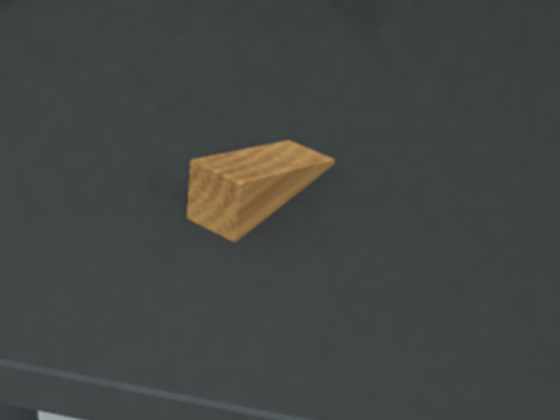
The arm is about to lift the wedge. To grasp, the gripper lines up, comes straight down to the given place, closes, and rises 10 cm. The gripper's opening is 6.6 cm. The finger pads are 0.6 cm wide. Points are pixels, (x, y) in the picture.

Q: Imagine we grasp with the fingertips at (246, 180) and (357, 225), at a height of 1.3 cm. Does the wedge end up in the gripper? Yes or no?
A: No
